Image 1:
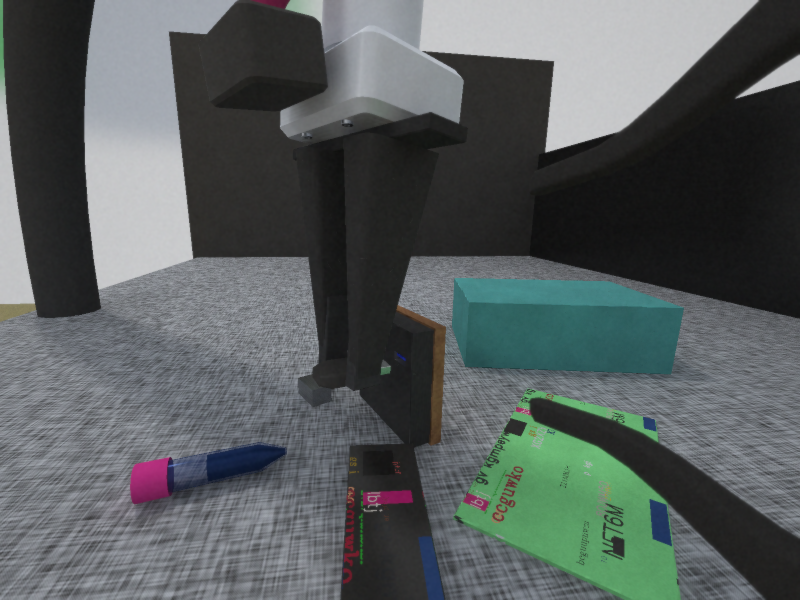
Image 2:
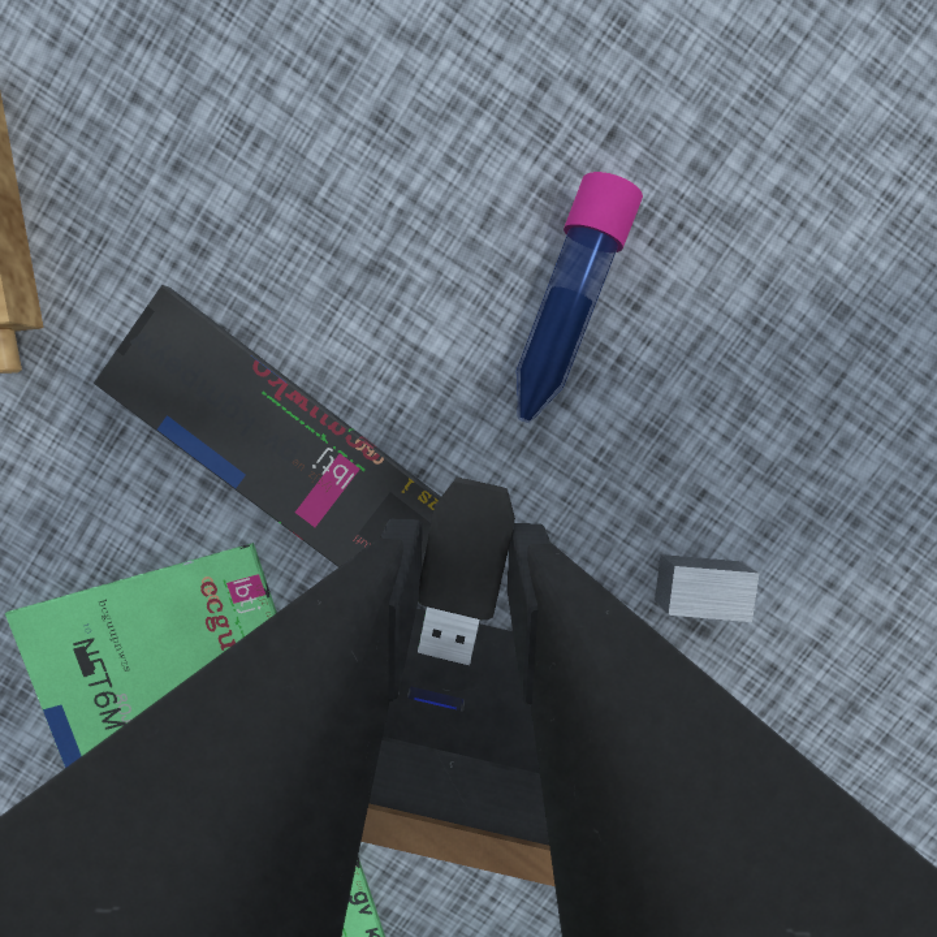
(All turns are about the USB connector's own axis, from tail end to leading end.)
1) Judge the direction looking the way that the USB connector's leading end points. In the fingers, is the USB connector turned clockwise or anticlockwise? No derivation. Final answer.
Clockwise
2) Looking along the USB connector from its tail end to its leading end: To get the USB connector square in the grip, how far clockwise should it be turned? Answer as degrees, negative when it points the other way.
-6.2
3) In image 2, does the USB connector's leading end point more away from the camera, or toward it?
Away
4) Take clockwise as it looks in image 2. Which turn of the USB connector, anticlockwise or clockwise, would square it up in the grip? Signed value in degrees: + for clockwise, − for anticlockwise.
-6.2
